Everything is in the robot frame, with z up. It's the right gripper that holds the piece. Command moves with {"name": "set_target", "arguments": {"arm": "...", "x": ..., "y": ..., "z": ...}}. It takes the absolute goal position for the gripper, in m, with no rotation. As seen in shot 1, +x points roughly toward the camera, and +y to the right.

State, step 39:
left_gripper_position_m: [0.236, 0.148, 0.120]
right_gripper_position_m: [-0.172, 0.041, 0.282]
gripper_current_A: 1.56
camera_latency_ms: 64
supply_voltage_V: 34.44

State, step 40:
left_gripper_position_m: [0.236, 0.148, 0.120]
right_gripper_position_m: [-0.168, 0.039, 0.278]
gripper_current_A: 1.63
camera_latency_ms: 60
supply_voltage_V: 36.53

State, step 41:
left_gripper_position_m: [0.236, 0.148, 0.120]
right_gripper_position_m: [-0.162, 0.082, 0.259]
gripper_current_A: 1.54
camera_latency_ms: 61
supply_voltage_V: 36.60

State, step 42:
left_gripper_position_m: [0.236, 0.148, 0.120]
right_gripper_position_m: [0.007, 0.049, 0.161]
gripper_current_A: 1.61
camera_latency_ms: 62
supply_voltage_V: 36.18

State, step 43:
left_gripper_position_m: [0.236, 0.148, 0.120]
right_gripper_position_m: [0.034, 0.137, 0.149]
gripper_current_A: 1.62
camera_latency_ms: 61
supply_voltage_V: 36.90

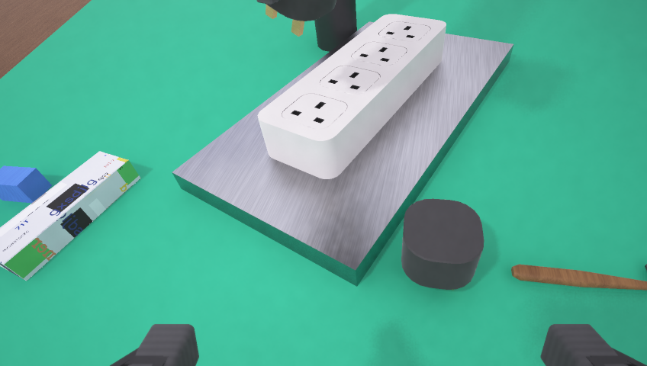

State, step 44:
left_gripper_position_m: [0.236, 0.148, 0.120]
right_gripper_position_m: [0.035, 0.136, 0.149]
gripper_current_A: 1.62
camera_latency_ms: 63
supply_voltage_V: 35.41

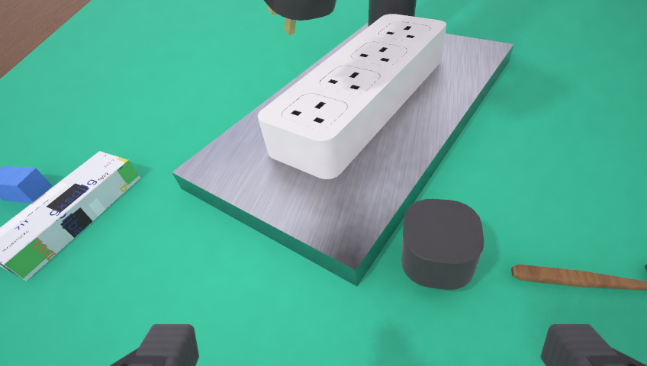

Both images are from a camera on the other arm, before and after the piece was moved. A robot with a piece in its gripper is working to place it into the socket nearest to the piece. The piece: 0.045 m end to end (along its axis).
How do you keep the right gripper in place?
{"name": "set_target", "arguments": {"arm": "right", "x": 0.035, "y": 0.136, "z": 0.149}}
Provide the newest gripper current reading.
1.62 A
